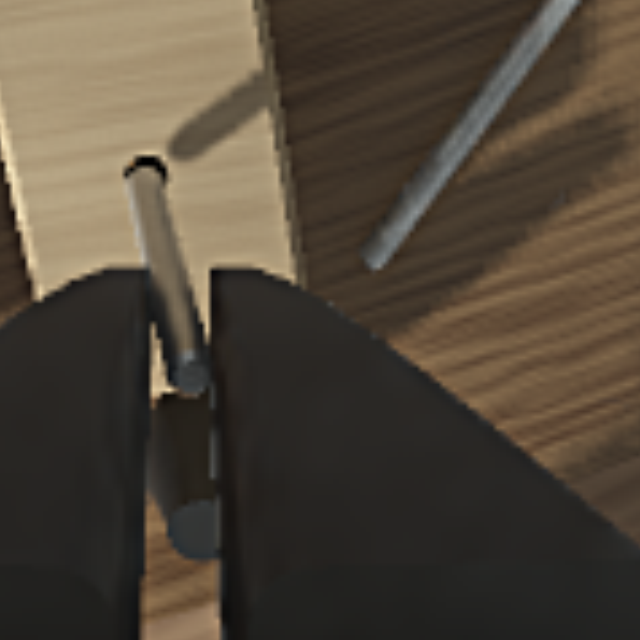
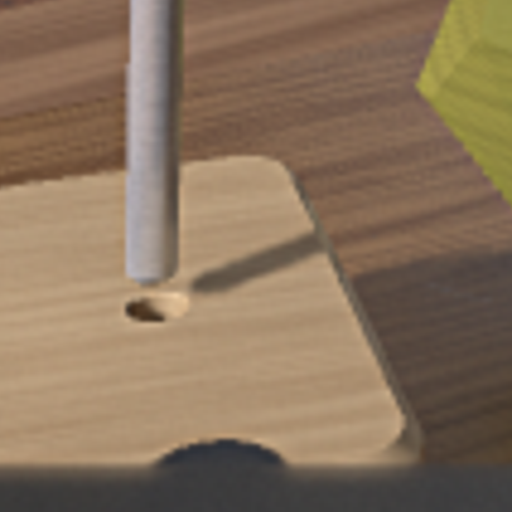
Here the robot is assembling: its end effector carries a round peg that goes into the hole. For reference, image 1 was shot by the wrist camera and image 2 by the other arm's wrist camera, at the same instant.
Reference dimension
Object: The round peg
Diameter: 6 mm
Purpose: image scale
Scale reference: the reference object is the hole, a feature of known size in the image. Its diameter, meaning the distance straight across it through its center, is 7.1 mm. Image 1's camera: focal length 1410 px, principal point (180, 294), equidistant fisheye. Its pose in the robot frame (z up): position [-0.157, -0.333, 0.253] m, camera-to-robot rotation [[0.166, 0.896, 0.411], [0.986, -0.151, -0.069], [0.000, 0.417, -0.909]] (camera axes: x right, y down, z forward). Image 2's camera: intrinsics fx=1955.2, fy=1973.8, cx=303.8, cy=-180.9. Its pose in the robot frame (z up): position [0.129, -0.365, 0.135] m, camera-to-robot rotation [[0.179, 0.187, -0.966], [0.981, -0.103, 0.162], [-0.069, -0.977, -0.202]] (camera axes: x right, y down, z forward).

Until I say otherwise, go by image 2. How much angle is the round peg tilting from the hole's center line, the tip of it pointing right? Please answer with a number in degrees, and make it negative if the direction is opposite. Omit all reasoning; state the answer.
-6

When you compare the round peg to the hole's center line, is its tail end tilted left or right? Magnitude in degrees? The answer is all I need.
Right, 6°

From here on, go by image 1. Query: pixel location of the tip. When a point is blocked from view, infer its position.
(144, 183)

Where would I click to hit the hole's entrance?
(147, 176)

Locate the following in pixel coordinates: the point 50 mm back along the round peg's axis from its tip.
(177, 317)

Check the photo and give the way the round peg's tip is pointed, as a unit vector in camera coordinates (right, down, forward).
[-0.11, -0.42, 0.90]

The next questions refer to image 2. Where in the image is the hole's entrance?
(157, 306)

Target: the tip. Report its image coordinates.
(150, 277)

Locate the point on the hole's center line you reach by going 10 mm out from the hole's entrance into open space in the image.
(150, 224)

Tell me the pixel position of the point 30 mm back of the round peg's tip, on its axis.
(157, 24)

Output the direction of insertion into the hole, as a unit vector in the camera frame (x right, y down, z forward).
[0.07, 0.98, 0.20]

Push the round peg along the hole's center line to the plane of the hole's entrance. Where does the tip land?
(153, 306)

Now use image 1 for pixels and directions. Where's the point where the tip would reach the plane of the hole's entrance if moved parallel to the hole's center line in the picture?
(144, 175)
